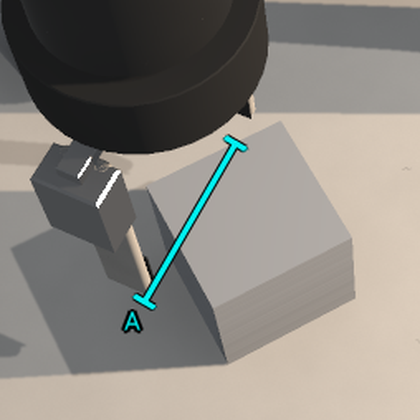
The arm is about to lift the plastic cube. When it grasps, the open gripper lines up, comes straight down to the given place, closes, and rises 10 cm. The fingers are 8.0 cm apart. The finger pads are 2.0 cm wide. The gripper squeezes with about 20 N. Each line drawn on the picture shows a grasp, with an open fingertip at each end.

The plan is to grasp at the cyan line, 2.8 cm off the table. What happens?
It slips out as the fingers close.
